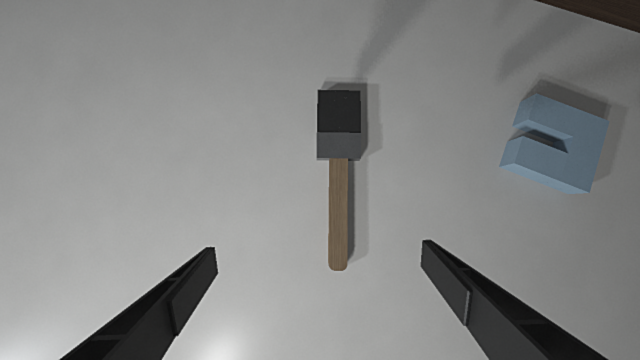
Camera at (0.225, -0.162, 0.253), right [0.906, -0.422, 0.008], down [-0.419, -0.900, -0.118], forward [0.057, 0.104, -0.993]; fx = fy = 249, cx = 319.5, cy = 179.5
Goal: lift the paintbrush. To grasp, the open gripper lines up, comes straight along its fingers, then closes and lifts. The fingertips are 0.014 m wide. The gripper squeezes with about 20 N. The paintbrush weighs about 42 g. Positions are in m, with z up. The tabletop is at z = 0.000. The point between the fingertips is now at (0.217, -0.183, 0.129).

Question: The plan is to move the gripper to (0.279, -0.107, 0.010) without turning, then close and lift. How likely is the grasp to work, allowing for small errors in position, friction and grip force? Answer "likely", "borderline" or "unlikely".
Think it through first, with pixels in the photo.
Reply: Open fingertips: (294, 139) and (392, 136)
Their height above the table: 0.010 m
Way in: clear.
The fingers overlap it by 0.006 m from their tips.
Width at the pads: 0.045 m
Once gripped, the pads press on it head-on.
Weight: about 42 g
Center of mass: (338, 160)
The pads can hold that.
Answer: likely

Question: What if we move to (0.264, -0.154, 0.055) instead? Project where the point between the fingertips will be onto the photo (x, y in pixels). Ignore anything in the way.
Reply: (357, 180)

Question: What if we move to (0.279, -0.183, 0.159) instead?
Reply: (469, 199)

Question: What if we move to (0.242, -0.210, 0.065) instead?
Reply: (365, 260)

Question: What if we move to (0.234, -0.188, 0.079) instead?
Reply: (344, 238)

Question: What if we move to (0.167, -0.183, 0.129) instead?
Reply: (224, 302)

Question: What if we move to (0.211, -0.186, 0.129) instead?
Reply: (312, 268)

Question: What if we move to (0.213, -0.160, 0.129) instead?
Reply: (294, 217)

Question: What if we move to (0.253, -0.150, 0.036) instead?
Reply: (340, 184)
